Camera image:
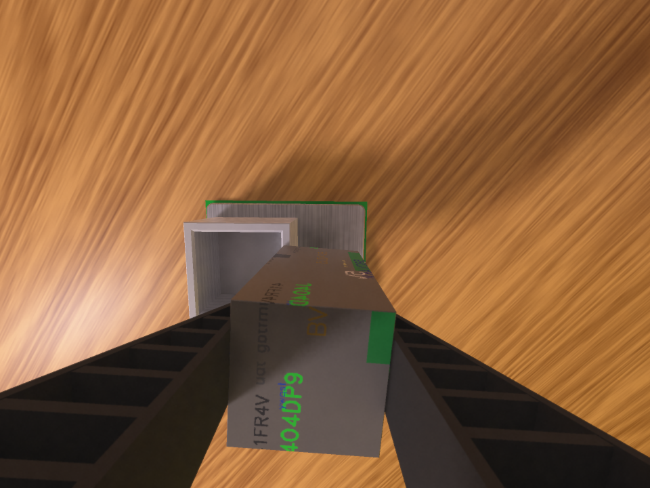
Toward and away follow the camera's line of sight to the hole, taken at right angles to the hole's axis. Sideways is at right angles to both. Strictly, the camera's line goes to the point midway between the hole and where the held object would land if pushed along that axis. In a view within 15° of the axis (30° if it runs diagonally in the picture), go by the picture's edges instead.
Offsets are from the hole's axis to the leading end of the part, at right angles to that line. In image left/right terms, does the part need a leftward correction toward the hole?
Yes
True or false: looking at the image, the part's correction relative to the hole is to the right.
False
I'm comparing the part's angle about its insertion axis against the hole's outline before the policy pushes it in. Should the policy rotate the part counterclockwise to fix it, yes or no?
Yes.
